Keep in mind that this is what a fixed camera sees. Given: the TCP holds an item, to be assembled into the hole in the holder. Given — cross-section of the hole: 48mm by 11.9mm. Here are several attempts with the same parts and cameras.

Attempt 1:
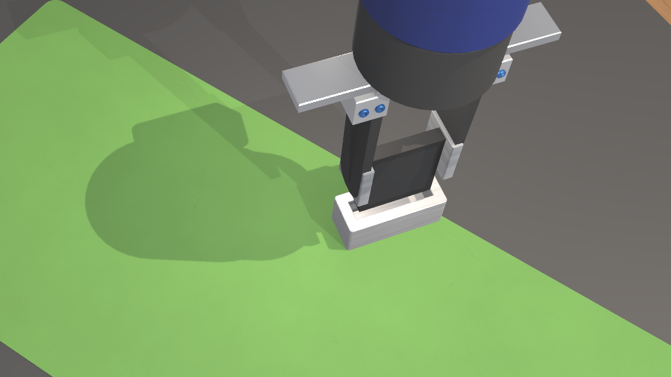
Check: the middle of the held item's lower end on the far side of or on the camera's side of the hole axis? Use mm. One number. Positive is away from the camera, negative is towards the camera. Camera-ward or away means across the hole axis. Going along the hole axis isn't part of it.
-0.1

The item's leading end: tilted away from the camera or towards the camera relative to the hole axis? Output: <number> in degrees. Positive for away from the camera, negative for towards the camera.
0

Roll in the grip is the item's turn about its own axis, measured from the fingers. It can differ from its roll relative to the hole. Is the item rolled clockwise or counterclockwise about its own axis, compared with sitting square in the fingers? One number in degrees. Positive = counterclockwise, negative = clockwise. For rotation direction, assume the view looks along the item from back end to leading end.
0

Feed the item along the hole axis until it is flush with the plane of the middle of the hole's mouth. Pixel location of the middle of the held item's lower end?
[391, 198]

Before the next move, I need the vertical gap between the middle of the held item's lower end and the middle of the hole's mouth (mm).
4.0 mm

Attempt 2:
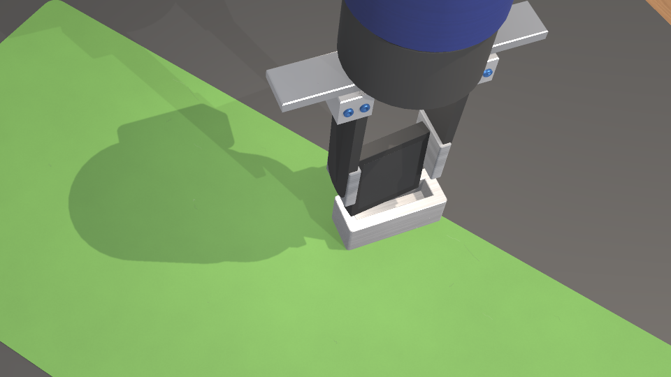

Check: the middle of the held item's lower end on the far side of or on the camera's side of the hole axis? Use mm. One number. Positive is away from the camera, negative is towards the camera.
-4.0

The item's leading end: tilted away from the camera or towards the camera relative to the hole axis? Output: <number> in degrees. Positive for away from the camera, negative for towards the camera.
-3

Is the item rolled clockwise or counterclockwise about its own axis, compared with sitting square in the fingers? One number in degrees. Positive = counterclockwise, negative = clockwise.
6

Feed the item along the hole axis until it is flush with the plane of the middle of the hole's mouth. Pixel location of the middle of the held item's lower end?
[380, 202]

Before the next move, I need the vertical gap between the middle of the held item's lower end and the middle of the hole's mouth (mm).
5.7 mm

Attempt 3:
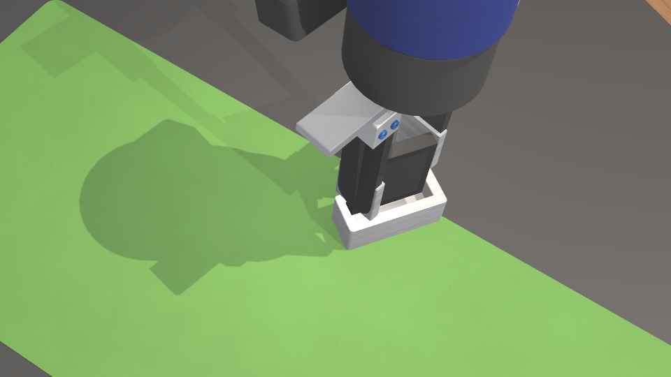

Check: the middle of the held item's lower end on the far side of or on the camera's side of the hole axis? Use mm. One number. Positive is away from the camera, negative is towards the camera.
-1.1

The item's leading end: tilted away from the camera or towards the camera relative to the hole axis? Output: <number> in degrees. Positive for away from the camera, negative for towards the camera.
1

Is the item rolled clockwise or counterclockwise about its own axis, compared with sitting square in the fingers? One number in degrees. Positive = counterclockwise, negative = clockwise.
-23

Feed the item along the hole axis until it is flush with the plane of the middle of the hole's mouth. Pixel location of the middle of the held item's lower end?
[383, 198]

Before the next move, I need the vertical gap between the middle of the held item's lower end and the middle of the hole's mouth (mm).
0.3 mm
